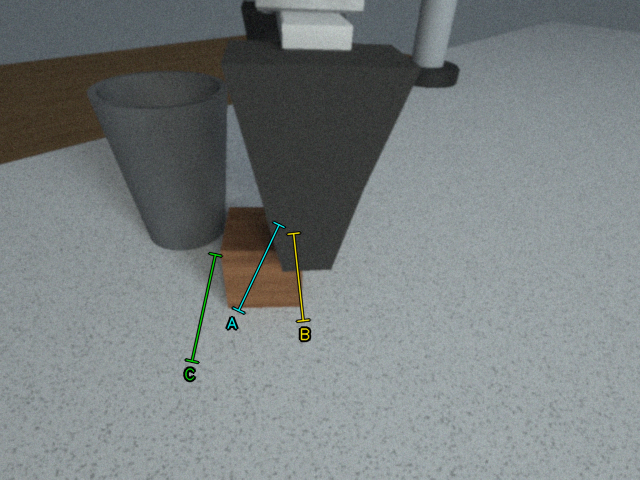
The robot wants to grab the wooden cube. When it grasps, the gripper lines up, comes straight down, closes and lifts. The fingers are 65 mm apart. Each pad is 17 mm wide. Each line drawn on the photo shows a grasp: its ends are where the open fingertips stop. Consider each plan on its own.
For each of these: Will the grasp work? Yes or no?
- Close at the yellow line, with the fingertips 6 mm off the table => Yes
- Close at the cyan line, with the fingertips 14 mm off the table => Yes
